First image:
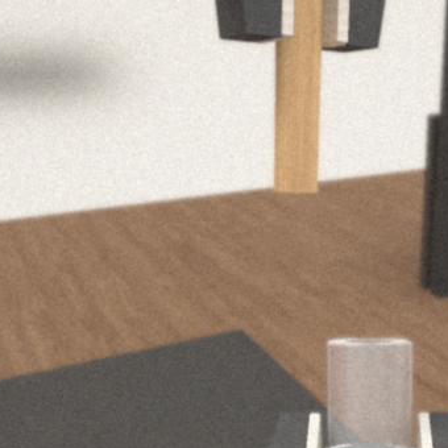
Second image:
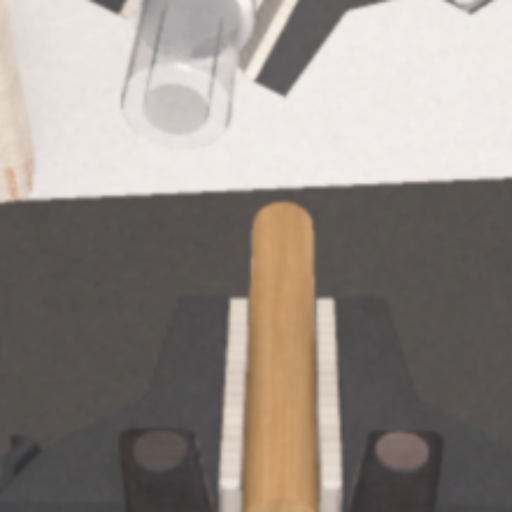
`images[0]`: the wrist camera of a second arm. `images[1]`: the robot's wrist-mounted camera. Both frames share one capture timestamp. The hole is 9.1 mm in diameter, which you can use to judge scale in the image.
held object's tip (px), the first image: [295, 191]
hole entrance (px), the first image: [369, 341]
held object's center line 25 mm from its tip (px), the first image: [299, 20]
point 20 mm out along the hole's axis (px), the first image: [369, 228]
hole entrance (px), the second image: [175, 109]
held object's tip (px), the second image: [282, 227]
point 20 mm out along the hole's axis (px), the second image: [157, 213]
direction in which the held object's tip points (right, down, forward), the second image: [0.00, -0.57, 0.82]
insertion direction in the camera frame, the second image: [0.06, -0.72, 0.69]
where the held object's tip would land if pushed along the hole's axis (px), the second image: [294, 93]
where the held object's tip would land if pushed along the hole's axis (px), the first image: [297, 346]
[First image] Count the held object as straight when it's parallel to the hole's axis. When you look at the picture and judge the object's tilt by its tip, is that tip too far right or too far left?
The tip is too far left.
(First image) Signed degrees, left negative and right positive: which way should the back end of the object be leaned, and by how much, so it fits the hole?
-3°
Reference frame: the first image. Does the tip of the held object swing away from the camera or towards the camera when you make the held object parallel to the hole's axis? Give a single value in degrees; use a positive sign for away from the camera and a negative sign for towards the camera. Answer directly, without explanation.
-12
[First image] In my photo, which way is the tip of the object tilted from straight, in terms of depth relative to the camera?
Away from the camera
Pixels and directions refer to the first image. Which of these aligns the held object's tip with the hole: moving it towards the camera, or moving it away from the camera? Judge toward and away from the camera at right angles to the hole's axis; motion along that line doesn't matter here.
away
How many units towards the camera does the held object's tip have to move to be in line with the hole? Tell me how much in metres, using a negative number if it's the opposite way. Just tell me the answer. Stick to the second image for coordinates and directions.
-0.0058
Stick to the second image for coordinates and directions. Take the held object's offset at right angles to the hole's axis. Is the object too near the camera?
Yes
